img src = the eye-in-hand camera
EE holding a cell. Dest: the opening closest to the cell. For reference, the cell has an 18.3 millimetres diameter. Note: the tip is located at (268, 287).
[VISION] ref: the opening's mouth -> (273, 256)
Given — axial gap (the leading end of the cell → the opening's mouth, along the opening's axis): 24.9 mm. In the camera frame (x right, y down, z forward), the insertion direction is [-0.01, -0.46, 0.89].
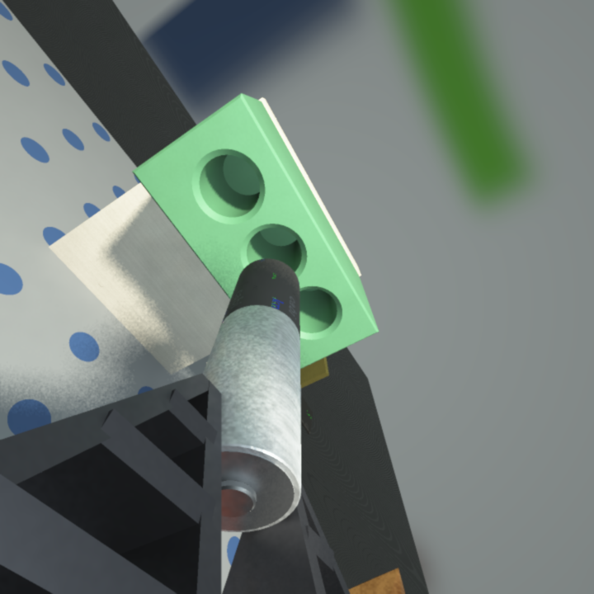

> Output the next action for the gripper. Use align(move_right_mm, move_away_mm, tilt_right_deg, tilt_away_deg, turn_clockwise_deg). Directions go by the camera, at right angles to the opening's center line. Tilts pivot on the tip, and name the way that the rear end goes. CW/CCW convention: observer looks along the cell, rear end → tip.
align(-0.3, -0.5, -1, 0, 0)
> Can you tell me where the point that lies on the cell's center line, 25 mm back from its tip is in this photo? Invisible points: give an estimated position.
(260, 332)
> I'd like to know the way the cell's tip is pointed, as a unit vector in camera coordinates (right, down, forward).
[-0.02, -0.46, 0.89]
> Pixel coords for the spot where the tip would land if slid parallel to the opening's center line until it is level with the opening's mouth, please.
(274, 257)
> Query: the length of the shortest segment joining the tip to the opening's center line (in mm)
0.6
